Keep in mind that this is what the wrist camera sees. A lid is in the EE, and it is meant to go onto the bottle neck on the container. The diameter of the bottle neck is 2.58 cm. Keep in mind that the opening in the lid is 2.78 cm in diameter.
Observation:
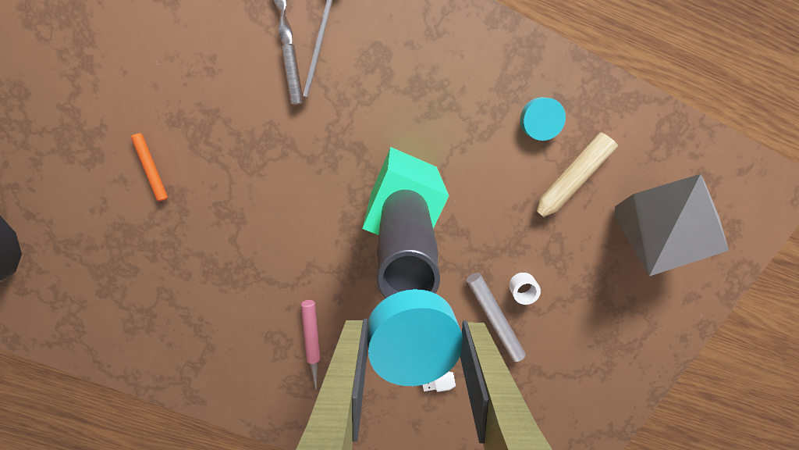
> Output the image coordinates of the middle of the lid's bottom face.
(411, 327)
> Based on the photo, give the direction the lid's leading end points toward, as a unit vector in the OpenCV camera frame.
[-0.14, -0.39, 0.91]
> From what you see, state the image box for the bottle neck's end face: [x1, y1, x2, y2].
[378, 251, 438, 306]
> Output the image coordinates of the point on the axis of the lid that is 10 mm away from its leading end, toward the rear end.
(415, 346)
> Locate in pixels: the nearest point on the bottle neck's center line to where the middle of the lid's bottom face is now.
(410, 315)
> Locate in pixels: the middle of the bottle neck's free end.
(408, 279)
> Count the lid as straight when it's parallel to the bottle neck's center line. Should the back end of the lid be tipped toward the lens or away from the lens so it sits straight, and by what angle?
Toward the lens, 6°
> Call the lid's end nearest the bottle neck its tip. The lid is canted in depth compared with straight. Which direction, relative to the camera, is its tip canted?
Toward the camera
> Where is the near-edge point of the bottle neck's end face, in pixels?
(407, 251)
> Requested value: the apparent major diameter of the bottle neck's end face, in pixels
60 px
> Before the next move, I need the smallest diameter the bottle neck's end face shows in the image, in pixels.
55 px
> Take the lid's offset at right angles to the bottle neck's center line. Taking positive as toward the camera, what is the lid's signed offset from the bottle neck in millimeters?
-4.9 mm
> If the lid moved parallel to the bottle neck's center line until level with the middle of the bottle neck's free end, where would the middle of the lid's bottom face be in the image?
(409, 290)
